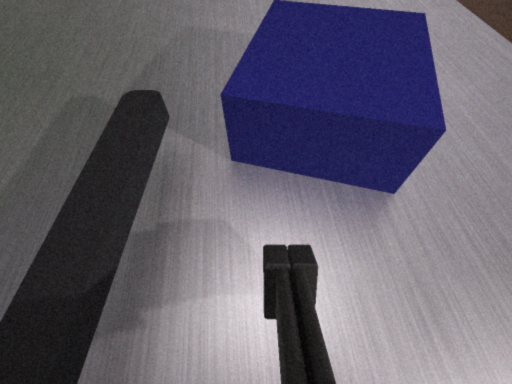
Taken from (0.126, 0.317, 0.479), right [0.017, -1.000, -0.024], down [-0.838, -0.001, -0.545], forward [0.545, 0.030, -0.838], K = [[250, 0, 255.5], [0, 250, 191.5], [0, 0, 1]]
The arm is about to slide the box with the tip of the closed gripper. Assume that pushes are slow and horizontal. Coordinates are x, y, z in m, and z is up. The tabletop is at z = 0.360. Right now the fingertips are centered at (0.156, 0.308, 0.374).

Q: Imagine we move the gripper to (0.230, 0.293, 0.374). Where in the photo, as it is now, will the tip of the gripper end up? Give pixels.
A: (305, 140)

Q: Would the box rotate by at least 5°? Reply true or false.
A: false
